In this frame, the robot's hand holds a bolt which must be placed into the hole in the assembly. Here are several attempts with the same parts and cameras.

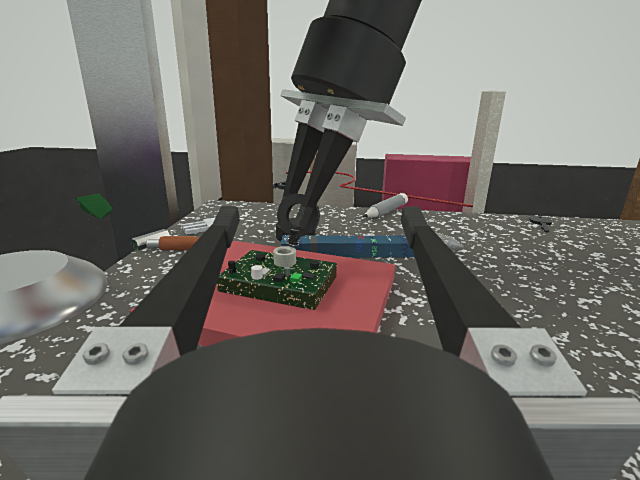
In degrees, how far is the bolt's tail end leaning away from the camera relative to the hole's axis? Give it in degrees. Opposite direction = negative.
13
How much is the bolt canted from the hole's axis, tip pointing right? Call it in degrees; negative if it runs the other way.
-13
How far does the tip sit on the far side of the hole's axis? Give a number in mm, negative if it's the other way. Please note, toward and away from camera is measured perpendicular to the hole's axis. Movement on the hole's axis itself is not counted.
3.8
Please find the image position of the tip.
(292, 244)
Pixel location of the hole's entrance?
(284, 250)
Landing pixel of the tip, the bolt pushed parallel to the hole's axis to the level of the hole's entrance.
(292, 248)
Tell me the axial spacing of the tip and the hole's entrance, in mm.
3.3 mm

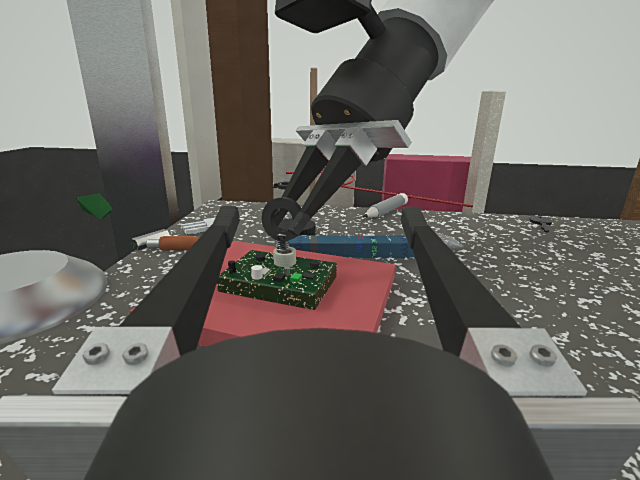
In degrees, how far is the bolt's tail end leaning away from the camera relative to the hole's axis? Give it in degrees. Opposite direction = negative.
8
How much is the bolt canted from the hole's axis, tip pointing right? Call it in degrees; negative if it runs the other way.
-2
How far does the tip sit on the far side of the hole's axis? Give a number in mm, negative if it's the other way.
1.1
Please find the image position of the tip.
(282, 249)
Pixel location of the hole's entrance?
(284, 250)
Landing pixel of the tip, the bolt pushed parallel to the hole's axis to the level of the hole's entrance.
(282, 250)
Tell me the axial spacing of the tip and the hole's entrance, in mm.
0.8 mm

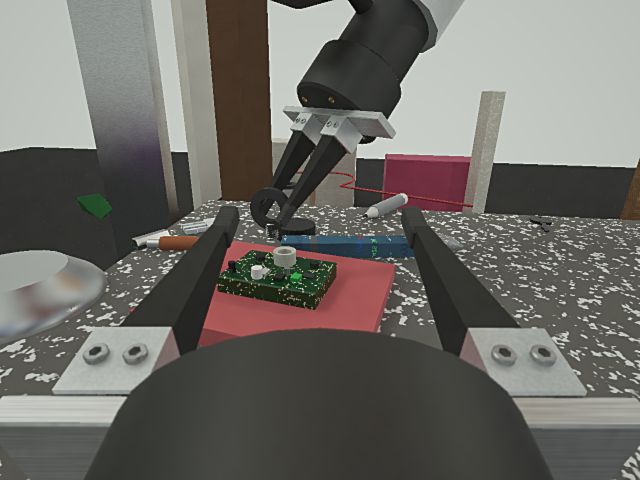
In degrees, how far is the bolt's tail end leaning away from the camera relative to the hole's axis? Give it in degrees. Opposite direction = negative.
2
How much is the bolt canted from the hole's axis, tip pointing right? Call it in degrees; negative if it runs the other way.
1
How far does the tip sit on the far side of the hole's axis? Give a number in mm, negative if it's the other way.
13.9
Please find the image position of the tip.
(272, 237)
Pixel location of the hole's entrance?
(284, 250)
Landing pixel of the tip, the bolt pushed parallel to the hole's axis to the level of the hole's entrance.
(272, 244)
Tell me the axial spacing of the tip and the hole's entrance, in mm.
5.7 mm

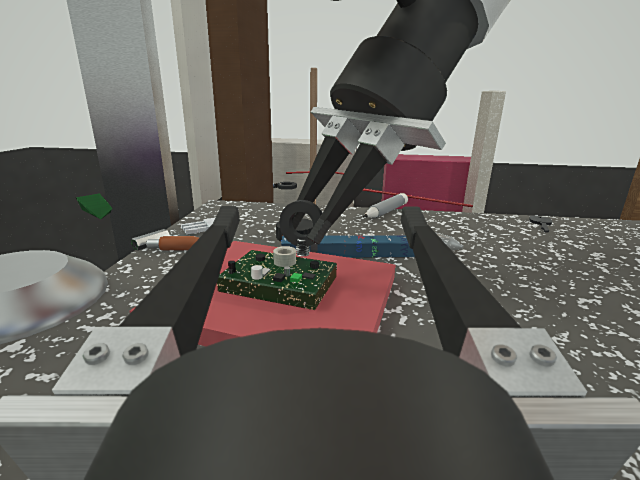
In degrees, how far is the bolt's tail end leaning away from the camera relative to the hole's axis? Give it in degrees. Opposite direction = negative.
6
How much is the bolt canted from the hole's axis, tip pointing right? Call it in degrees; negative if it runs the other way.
1
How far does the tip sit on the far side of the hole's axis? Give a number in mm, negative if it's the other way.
-16.3
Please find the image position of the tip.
(302, 254)
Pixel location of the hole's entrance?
(284, 250)
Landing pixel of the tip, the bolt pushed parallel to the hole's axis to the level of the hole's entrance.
(302, 259)
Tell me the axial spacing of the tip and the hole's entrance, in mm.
3.6 mm

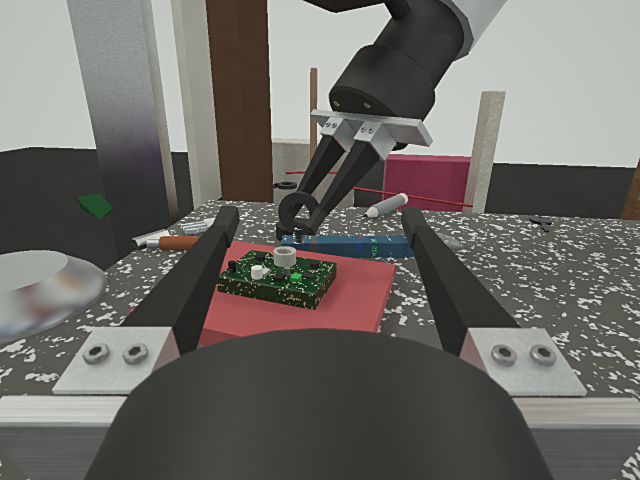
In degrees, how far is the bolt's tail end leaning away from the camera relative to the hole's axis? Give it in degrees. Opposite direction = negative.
0
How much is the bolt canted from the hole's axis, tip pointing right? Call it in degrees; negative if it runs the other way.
-2
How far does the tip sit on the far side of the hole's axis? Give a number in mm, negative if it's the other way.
6.6
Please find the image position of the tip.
(298, 241)
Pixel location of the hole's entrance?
(284, 250)
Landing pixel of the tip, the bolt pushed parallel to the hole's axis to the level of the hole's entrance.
(298, 247)
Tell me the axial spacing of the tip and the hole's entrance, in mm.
4.4 mm

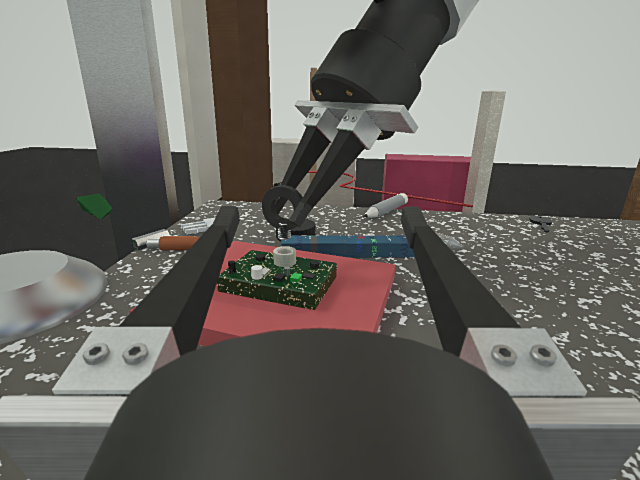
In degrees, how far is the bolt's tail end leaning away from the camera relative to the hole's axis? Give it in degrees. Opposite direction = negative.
0
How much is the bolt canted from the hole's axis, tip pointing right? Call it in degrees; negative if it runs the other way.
0
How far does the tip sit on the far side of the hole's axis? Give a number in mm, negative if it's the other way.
0.0
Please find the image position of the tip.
(284, 237)
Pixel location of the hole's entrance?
(284, 250)
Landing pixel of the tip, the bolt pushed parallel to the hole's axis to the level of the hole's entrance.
(284, 250)
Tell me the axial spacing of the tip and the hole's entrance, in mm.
10.8 mm

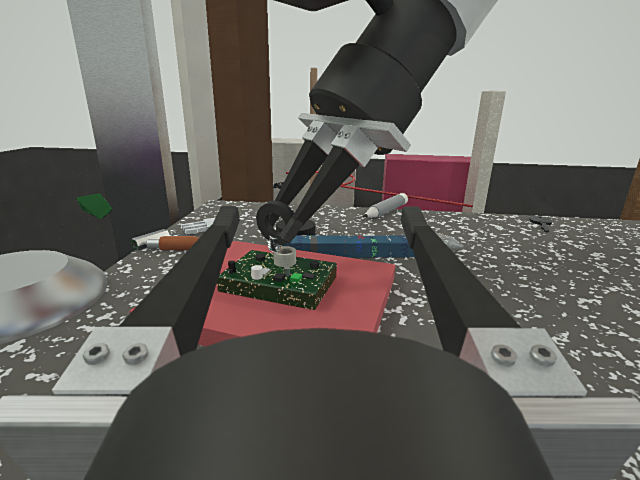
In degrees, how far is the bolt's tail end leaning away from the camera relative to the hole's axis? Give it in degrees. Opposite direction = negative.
-13
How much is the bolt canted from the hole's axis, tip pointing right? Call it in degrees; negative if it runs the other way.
-7
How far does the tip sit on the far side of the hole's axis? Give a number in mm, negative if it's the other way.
1.7
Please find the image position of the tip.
(274, 248)
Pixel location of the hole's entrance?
(284, 250)
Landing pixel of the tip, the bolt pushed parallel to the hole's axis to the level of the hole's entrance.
(274, 250)
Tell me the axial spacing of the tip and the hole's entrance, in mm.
1.3 mm

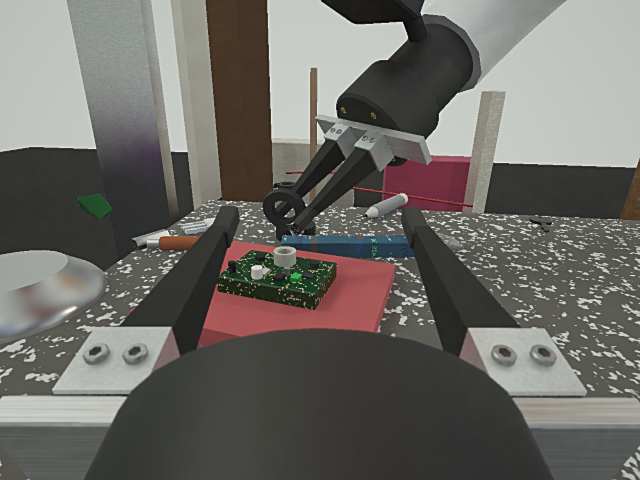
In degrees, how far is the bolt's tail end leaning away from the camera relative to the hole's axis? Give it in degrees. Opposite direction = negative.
-7
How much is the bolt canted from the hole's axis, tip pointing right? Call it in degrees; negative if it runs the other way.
27
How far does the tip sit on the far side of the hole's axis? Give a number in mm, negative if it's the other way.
7.8
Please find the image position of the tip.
(298, 233)
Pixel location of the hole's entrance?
(284, 250)
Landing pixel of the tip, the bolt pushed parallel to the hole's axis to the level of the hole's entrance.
(298, 246)
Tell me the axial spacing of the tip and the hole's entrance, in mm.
10.7 mm
